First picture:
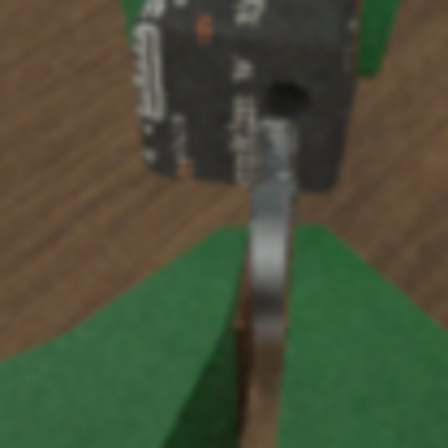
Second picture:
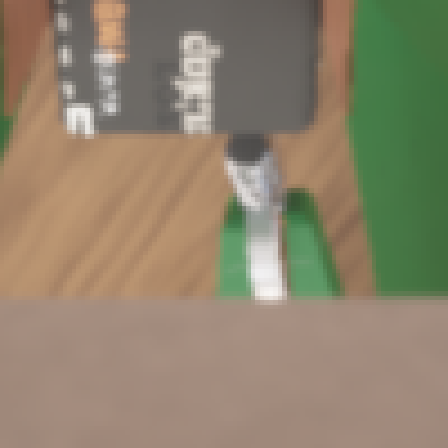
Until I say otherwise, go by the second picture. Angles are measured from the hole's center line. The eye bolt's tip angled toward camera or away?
toward
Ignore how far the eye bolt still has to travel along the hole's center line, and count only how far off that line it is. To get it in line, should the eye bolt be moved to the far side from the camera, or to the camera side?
To the far side from the camera, 1.8 mm.
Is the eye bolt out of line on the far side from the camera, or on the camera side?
On the camera side, 1.8 mm.
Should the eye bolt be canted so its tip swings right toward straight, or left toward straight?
Right
